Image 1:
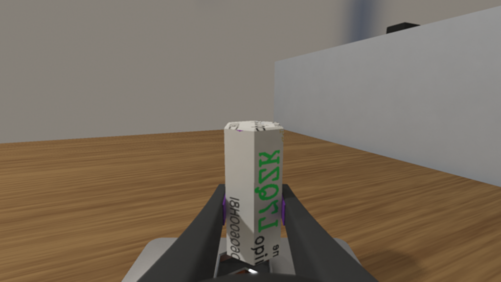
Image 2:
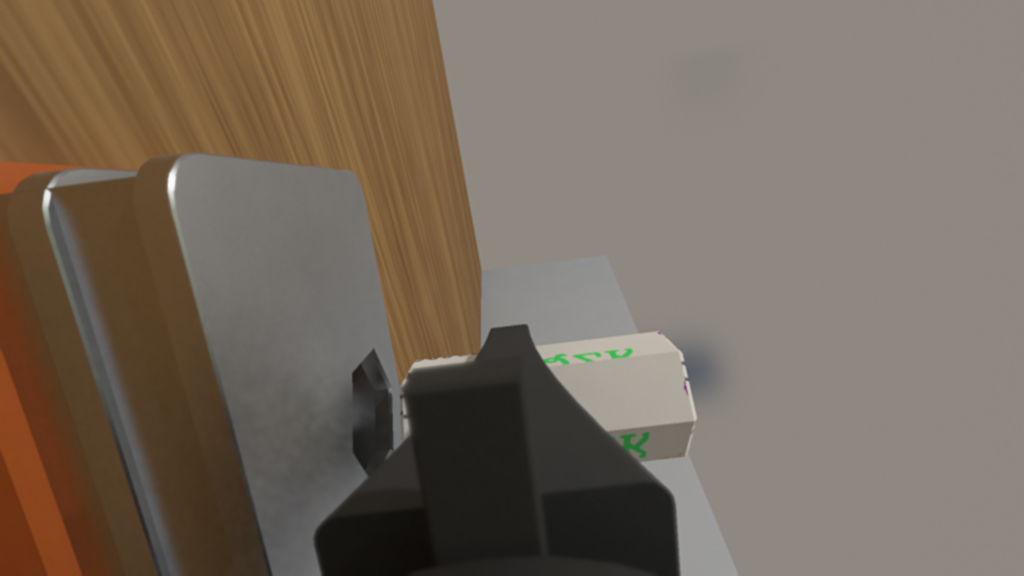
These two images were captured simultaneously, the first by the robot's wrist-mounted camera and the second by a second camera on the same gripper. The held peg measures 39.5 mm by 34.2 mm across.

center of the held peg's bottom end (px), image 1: (253, 246)
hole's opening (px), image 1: (244, 264)
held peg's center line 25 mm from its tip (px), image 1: (253, 212)
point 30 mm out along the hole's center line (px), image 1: (243, 224)
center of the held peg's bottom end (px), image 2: (414, 421)
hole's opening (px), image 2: (375, 415)
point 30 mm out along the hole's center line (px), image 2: (470, 403)
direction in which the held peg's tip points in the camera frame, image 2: [-0.99, 0.12, 0.03]
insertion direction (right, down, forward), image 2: [-0.99, 0.12, 0.03]
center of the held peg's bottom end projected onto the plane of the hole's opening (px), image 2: (383, 425)
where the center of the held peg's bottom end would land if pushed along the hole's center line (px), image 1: (253, 259)

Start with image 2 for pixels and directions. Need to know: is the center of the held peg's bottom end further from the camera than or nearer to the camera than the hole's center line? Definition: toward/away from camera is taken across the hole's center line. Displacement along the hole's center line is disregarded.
further
